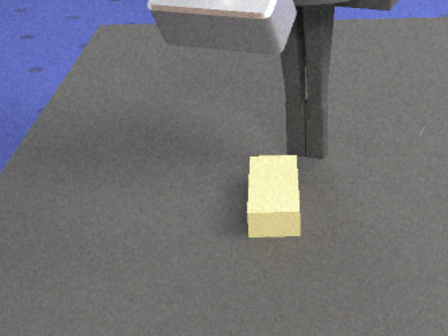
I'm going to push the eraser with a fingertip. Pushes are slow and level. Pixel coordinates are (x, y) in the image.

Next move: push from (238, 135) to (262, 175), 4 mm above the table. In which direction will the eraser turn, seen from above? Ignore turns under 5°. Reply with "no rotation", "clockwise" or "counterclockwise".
no rotation
